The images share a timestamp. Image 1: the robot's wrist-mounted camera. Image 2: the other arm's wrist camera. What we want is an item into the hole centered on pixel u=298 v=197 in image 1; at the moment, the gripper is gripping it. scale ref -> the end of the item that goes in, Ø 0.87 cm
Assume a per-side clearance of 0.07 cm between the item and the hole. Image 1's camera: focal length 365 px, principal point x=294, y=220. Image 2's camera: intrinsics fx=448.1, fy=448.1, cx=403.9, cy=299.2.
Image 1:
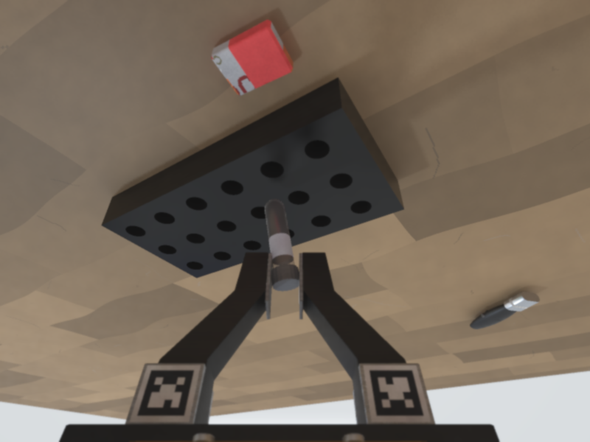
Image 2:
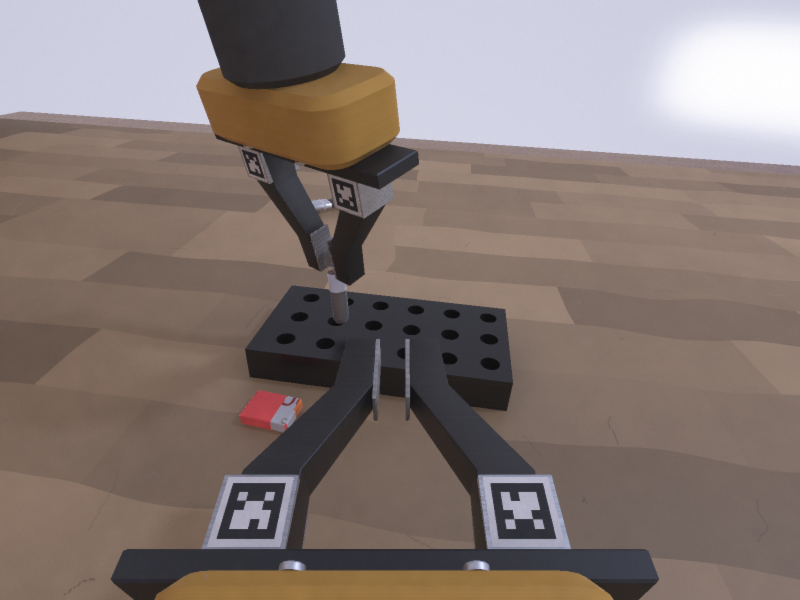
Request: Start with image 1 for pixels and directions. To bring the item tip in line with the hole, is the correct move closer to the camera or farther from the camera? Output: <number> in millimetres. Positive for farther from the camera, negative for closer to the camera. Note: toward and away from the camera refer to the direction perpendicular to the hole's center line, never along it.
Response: 5.7
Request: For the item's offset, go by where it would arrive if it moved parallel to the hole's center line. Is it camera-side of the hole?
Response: Yes.
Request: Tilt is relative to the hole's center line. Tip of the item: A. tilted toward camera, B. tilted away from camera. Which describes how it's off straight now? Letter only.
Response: A
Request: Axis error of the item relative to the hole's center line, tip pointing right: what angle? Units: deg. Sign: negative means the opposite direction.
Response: -9.1
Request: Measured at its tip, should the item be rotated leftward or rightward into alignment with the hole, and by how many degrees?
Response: Rightward, 9.1°
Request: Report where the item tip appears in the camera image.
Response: x=273, y=201
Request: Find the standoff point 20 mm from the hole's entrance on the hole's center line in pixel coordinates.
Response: x=299, y=233
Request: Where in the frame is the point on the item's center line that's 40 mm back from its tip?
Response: x=286, y=283
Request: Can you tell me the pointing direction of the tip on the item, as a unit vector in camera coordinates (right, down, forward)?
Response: [-0.16, -0.82, 0.55]
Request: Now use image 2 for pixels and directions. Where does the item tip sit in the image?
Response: x=342, y=323
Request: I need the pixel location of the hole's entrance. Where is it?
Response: x=336, y=321
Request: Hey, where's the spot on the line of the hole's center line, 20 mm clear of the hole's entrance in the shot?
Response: x=335, y=291
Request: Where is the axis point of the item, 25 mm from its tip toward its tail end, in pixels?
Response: x=336, y=280
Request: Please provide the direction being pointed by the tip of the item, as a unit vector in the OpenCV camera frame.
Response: [0.05, 0.92, 0.40]
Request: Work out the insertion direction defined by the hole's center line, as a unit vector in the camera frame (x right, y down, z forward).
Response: [-0.05, 0.86, 0.51]
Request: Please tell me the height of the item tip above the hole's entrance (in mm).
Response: 6.9 mm
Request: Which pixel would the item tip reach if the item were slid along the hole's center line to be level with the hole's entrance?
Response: x=342, y=333
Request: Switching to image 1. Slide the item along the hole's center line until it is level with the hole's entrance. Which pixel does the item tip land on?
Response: x=274, y=189
